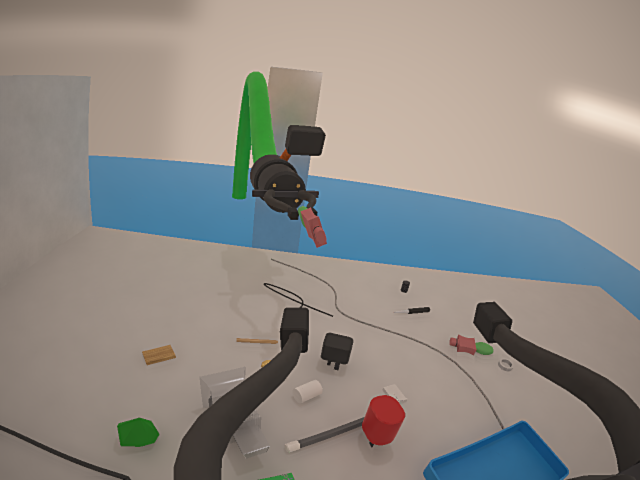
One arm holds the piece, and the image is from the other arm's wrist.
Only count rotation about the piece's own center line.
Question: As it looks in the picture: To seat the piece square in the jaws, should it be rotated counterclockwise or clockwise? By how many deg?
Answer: 23° clockwise
